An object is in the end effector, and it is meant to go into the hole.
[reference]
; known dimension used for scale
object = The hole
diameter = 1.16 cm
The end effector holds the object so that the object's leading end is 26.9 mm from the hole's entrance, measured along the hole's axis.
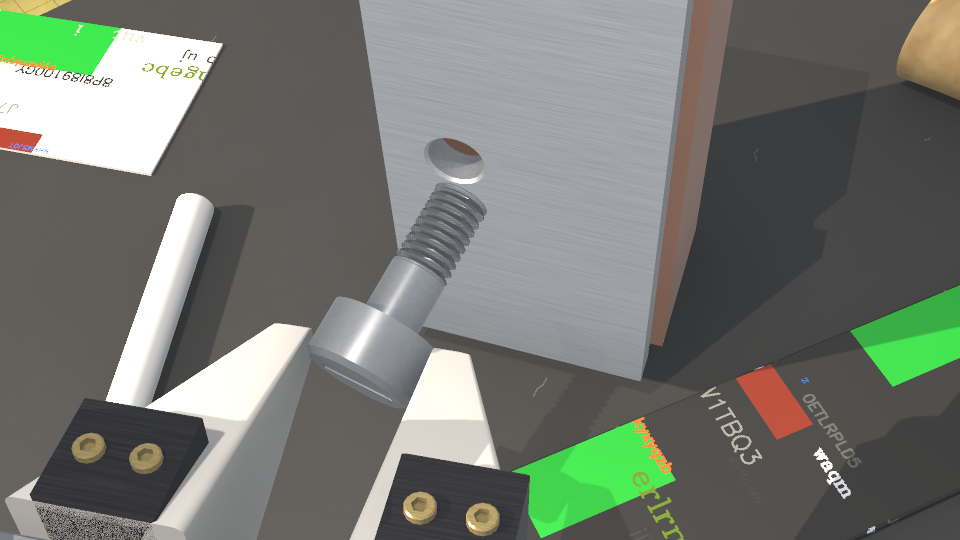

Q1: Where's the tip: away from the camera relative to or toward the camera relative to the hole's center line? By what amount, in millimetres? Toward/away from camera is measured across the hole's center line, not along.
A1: Toward, 26.0 mm
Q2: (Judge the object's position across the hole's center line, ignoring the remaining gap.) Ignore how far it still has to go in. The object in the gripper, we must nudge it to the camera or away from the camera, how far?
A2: Away from the camera, 26.0 mm.
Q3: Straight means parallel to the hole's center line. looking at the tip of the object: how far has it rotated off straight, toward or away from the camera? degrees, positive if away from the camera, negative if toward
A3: -19°
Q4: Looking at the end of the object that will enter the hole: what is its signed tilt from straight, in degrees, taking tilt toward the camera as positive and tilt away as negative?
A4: 19°
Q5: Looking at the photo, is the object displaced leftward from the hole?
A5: No
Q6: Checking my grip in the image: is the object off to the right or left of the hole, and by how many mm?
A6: Right, 4.0 mm
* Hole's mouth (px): (454, 161)
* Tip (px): (462, 197)
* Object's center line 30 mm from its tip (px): (372, 352)
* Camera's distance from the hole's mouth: 23.8 cm
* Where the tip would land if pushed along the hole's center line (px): (510, 87)
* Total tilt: 19°
